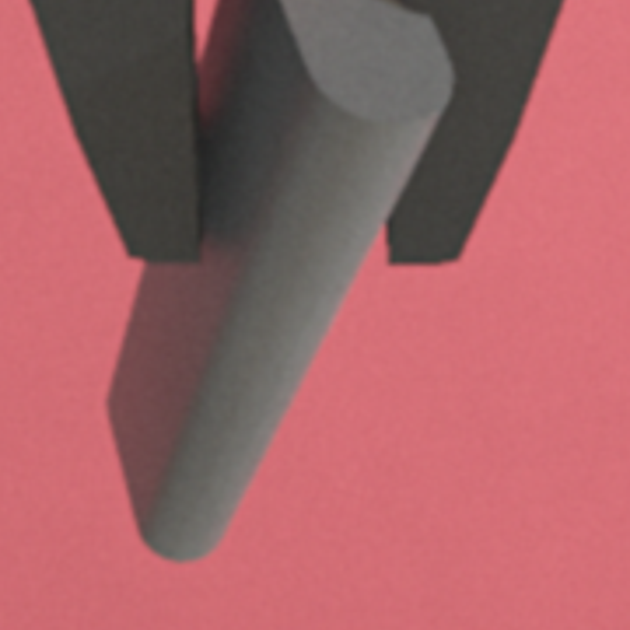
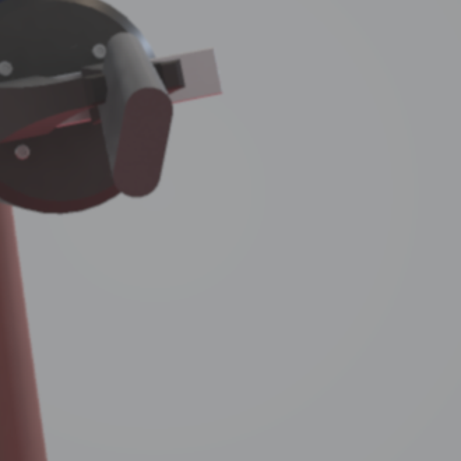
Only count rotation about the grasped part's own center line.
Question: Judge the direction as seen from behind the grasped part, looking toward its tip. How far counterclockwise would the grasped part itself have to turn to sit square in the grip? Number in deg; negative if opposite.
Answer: -18
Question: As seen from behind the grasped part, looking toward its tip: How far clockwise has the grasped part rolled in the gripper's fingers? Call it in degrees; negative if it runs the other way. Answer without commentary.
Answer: -18
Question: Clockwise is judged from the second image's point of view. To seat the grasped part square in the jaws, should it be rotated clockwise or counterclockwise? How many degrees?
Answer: 18° counterclockwise
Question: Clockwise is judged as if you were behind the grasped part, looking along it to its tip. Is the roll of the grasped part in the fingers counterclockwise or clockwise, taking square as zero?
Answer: Counterclockwise
